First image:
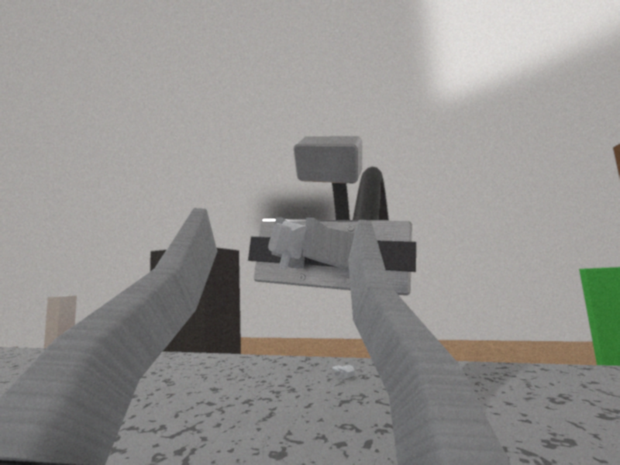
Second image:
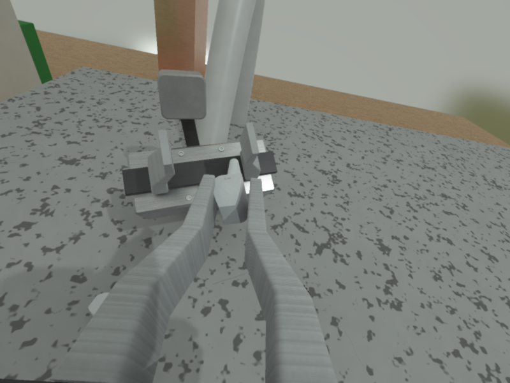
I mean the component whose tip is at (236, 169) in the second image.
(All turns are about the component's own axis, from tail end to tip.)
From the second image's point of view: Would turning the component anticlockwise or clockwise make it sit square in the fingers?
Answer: Clockwise

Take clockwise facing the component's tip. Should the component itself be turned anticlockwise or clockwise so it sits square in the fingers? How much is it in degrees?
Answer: 13 degrees anticlockwise

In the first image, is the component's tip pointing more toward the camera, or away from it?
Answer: Toward

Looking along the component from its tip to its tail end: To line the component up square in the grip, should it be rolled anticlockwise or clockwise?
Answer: Anticlockwise
